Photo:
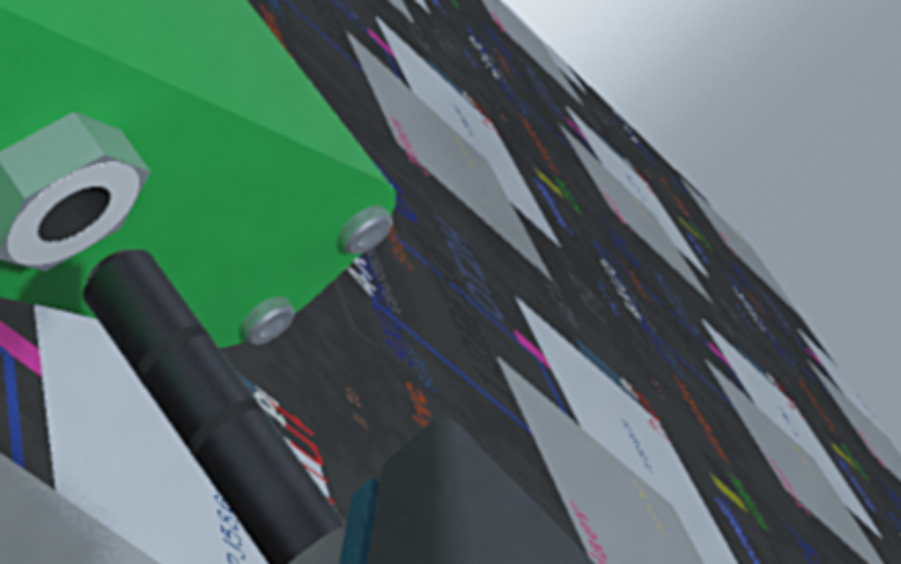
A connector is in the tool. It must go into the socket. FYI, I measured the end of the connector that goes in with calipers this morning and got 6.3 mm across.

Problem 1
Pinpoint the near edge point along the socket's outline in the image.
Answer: [62, 197]

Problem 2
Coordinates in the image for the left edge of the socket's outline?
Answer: [38, 237]

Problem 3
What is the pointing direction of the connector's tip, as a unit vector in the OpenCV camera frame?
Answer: [-0.59, -0.70, 0.40]

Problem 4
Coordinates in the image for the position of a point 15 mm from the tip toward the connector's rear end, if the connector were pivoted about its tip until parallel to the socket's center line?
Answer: [211, 413]

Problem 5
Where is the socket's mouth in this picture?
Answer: [74, 214]

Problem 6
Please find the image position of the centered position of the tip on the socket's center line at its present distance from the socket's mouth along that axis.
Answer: [111, 268]

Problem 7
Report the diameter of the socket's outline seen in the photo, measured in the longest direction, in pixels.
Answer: 85

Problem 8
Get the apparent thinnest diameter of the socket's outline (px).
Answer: 39

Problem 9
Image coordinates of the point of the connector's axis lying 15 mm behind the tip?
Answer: [213, 412]

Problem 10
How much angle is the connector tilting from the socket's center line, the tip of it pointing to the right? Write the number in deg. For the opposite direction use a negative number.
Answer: -1

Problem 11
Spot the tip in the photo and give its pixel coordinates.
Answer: [111, 268]

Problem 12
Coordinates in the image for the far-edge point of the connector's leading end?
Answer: [118, 278]

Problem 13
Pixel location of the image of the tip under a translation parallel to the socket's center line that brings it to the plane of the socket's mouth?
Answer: [74, 214]
